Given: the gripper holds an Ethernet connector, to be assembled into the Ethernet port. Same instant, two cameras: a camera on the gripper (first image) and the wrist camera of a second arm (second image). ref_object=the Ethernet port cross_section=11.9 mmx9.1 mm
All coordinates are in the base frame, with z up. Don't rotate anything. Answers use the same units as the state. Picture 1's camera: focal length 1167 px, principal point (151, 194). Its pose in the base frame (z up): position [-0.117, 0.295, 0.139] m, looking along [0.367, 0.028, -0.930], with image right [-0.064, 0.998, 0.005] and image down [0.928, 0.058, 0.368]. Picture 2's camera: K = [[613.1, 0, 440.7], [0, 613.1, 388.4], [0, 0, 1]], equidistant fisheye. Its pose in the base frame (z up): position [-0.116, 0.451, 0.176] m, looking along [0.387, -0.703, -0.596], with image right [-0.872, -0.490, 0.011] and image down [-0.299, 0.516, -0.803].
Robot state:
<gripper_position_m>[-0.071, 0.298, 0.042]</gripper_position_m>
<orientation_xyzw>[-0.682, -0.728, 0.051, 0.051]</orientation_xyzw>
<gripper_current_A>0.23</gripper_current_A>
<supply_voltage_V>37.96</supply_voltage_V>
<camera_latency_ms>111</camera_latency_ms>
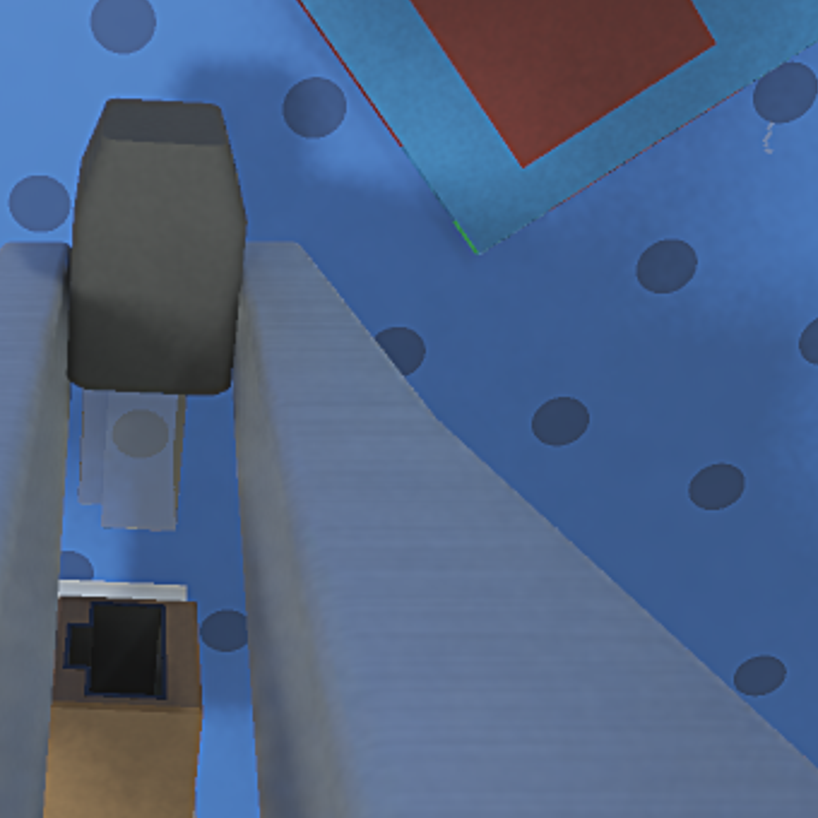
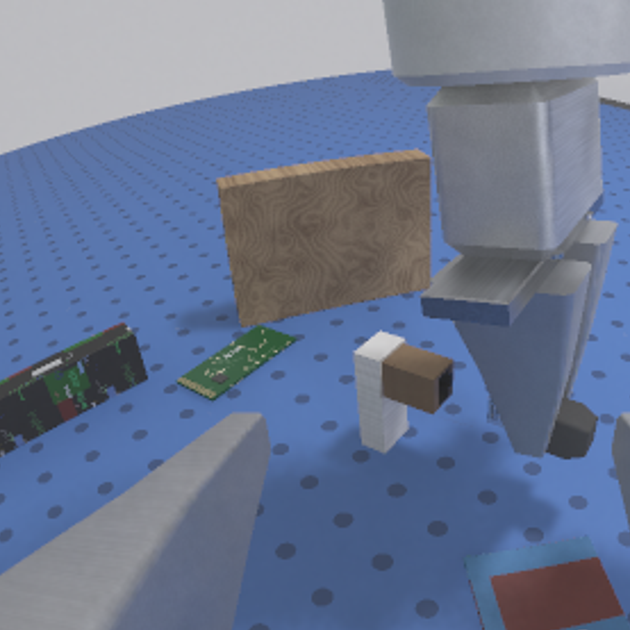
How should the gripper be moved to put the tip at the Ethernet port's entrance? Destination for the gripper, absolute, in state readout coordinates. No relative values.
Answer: [-0.052, 0.298, 0.042]

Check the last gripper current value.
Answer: 0.23 A

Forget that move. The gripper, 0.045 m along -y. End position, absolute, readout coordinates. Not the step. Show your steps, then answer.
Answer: Now at [-0.071, 0.298, 0.042]
Move by [0.000, -0.045, 0.000]
x: -0.071 + 0.000 = -0.071
y: 0.298 - 0.045 = 0.253
z: 0.042 + 0.000 = 0.042
Answer: [-0.071, 0.253, 0.042]
